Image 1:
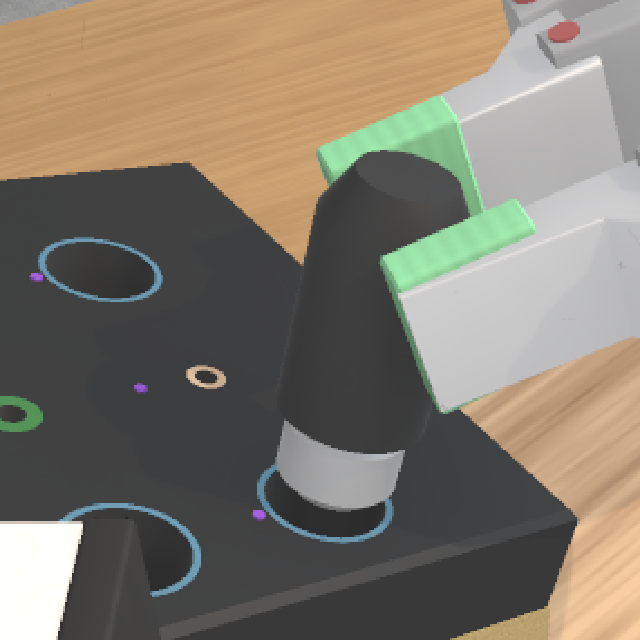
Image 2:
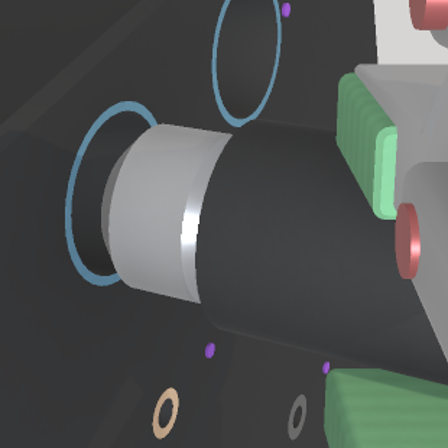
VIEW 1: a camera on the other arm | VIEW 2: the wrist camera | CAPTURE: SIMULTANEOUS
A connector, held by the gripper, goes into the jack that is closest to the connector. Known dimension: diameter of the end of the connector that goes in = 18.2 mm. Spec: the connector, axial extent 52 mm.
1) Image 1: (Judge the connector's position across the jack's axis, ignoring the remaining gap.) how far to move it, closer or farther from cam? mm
closer, 0.7 mm
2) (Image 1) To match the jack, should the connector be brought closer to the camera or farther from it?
Closer
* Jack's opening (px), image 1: x=325, y=499
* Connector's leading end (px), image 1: x=332, y=485
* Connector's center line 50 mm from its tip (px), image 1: x=406, y=187
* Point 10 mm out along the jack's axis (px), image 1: x=338, y=445
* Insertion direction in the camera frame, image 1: [-0.25, 0.76, 0.60]
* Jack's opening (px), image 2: x=118, y=193
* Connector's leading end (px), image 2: x=132, y=202
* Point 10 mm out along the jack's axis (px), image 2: x=196, y=208
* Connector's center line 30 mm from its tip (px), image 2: x=393, y=252
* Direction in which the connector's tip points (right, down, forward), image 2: [-0.87, -0.13, 0.47]
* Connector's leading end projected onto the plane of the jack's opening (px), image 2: x=114, y=198
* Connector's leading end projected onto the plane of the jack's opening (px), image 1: x=329, y=497
